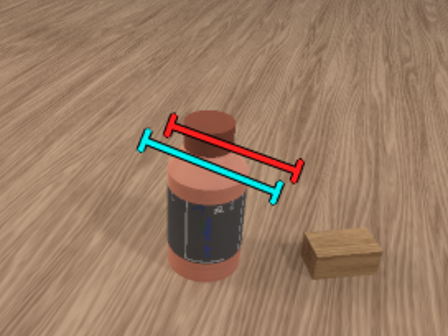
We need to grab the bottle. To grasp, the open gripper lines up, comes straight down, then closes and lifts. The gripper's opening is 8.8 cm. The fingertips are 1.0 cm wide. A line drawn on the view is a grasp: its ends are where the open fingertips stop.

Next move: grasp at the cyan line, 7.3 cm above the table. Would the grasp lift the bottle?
Yes
